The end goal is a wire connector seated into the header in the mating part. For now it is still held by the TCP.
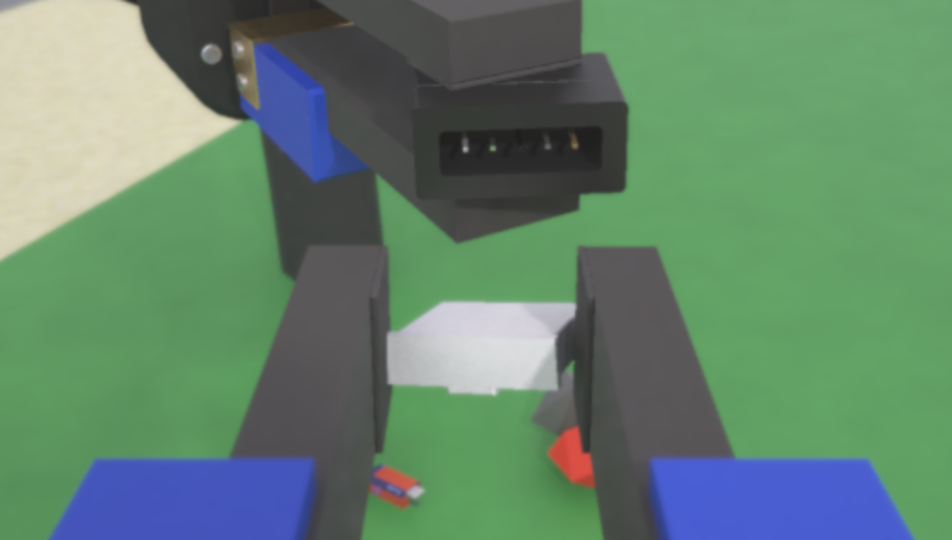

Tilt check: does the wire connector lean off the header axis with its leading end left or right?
right
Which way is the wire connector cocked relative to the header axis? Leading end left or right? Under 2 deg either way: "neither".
right
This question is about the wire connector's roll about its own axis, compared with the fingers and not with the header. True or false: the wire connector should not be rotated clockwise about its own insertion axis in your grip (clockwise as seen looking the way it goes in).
False
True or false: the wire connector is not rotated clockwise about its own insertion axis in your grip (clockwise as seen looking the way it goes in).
True
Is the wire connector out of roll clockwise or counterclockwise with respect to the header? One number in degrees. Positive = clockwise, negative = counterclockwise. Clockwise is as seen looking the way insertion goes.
-5
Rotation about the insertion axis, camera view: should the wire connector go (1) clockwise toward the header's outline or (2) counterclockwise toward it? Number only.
1
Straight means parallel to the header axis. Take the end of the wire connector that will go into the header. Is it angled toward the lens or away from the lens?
Away from the lens
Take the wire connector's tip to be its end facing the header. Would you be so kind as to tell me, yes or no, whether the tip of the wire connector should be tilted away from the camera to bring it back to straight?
No
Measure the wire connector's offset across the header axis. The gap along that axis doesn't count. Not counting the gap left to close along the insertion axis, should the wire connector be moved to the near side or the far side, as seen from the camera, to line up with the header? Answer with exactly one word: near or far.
near
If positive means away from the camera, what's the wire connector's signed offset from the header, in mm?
+27.0 mm
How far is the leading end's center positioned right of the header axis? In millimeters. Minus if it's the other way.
-4.7
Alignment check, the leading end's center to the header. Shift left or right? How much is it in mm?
right, 4.7 mm
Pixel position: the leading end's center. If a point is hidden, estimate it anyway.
(512, 323)
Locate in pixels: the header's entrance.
(520, 151)
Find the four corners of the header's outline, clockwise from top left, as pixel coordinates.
(438, 131), (602, 125), (601, 170), (440, 176)
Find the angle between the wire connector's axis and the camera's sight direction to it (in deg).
23 deg
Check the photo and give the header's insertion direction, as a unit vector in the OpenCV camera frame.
[-0.04, -0.40, 0.92]
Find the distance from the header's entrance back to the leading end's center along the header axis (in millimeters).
4.7 mm
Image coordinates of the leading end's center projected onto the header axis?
(523, 163)
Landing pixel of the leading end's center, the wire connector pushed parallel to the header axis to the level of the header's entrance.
(511, 307)
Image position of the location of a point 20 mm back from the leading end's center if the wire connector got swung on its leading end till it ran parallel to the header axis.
(520, 398)
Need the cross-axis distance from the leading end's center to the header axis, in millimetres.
27.4 mm
